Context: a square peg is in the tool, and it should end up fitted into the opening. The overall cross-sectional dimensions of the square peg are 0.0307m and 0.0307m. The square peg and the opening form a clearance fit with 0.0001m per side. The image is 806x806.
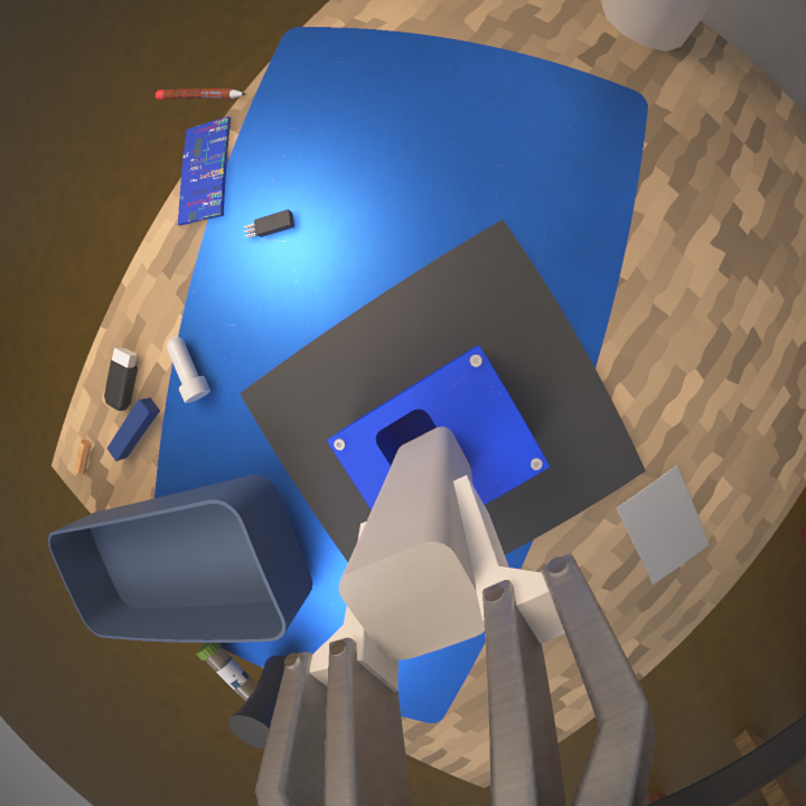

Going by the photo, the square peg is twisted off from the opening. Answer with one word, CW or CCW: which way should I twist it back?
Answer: CCW

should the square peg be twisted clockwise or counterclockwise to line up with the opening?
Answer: counterclockwise

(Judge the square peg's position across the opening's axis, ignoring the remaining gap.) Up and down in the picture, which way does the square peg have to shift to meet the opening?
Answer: Up

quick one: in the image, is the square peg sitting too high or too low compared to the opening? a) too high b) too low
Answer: b

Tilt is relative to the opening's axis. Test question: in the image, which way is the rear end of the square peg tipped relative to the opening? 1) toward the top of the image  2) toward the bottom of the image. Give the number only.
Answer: 2

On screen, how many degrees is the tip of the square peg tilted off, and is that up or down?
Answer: 2.3°, up

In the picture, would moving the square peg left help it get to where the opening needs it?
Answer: Yes

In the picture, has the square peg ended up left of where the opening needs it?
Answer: No

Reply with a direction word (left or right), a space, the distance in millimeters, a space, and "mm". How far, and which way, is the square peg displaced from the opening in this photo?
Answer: right 11.1 mm
